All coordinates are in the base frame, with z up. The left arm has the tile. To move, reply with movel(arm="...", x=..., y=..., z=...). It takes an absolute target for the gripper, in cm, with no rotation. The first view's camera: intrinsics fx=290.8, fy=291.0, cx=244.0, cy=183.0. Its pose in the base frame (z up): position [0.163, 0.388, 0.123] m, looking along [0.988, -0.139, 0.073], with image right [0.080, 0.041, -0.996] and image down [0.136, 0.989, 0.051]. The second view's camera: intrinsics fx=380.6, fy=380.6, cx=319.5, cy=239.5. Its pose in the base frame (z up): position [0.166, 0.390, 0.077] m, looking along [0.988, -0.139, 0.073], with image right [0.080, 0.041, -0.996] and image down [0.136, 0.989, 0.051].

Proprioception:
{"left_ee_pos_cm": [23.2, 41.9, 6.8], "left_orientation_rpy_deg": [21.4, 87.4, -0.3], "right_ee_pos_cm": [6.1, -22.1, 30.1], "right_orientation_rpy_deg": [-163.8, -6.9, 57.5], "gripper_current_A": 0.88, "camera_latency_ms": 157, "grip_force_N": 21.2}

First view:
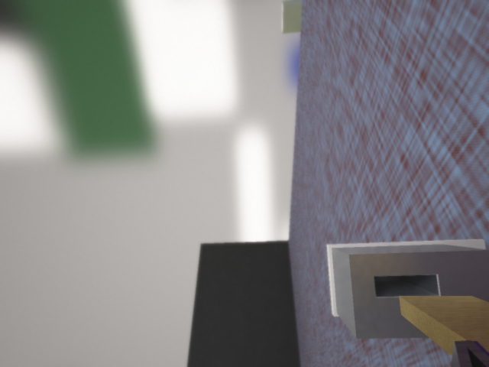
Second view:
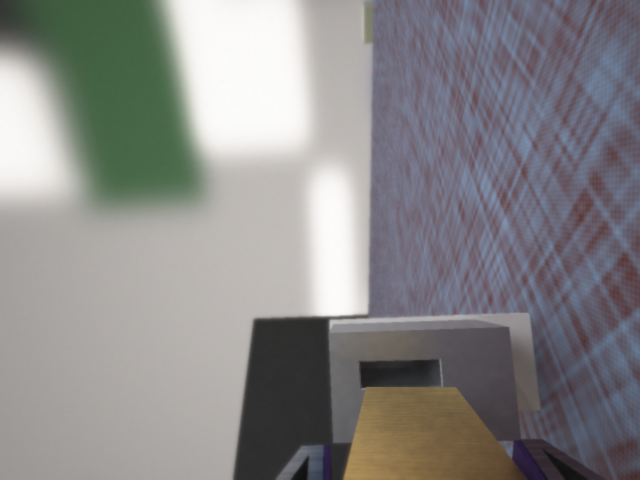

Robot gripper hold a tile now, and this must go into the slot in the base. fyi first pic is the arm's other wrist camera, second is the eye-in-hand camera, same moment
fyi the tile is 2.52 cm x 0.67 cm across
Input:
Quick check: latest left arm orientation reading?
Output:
[21.4, 87.4, -0.3]
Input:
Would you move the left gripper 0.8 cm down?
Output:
movel(arm="left", x=23.2, y=41.9, z=6.0)
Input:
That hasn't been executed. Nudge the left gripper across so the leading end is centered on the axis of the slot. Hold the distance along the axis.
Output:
movel(arm="left", x=23.2, y=41.7, z=6.8)
